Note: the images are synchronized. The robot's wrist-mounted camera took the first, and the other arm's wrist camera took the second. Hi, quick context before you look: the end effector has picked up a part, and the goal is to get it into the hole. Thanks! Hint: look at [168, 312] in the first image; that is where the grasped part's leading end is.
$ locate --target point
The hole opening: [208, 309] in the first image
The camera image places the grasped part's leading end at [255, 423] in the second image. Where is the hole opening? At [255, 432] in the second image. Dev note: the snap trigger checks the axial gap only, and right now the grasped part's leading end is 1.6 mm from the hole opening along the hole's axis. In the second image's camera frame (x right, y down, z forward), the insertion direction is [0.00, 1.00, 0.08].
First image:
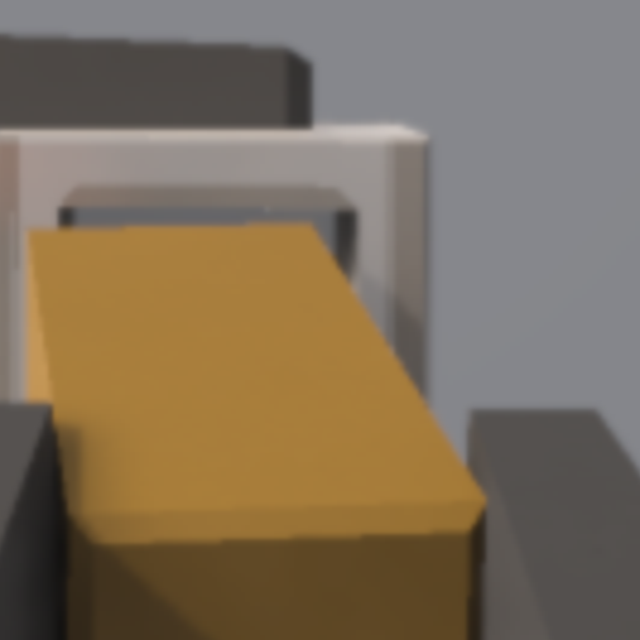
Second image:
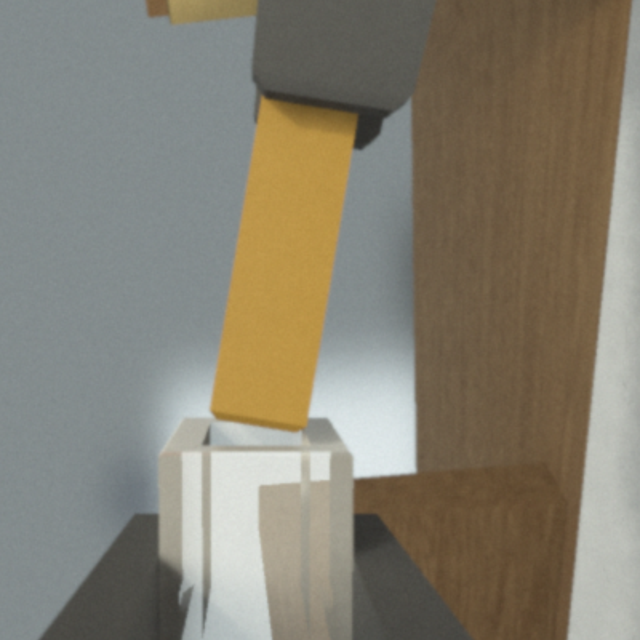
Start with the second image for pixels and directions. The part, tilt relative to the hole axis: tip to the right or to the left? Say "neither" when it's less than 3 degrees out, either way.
left

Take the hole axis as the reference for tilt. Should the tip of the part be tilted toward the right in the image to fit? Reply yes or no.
yes

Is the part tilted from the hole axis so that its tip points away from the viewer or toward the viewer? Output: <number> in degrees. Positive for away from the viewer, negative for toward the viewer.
-6

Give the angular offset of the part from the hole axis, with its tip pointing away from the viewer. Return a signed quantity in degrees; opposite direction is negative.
-6

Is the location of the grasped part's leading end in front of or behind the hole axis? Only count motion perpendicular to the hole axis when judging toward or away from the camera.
in front

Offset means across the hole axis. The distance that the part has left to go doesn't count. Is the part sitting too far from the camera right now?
No

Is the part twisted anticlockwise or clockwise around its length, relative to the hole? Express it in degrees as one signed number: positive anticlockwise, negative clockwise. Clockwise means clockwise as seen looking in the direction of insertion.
0

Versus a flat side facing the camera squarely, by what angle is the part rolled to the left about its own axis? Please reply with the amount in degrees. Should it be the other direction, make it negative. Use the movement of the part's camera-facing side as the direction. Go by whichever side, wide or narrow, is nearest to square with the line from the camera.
-1
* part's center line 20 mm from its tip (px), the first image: [202, 414]
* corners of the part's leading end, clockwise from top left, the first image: [42, 240], [293, 235], [291, 382], [42, 389]
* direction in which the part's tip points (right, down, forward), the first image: [-0.12, -0.11, 0.99]
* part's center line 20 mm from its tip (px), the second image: [281, 265]
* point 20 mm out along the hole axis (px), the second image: [255, 275]
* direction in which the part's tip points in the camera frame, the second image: [-0.16, 0.99, -0.02]
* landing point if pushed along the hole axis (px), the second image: [255, 435]
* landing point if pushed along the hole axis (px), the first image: [168, 309]
